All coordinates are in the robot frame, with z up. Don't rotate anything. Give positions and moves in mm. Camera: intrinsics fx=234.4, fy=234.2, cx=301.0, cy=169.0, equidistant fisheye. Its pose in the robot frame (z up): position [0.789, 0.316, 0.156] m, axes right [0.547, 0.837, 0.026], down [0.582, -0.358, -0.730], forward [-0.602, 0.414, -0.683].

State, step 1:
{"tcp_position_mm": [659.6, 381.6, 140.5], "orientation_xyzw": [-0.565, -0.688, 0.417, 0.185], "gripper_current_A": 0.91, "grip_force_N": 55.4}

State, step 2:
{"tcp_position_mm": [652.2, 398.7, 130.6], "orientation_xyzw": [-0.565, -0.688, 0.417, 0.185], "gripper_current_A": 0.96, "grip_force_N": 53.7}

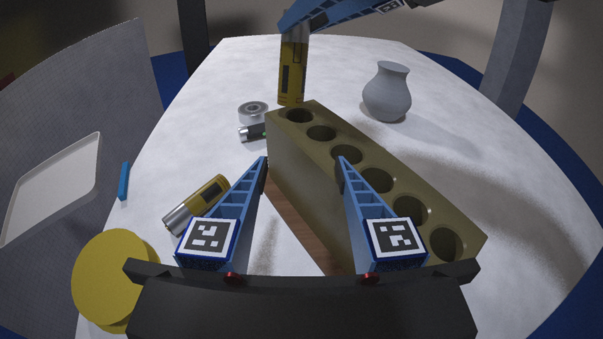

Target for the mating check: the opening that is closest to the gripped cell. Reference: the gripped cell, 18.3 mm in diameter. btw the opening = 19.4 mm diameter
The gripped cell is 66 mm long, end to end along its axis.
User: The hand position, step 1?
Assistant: [659.6, 381.6, 140.5]
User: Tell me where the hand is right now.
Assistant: [652.2, 398.7, 130.6]
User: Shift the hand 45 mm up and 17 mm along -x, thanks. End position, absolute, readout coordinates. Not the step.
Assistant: [635.2, 398.7, 175.6]
